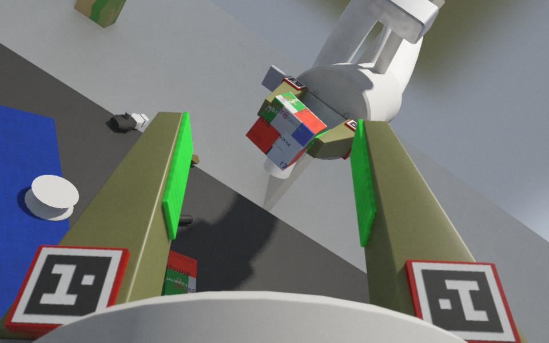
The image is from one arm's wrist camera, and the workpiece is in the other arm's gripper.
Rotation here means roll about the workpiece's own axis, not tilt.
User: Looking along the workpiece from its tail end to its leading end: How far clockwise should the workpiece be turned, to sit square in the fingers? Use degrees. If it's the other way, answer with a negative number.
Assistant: 8.1
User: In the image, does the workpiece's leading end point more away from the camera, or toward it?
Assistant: toward
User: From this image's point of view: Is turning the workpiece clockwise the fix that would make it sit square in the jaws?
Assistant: no
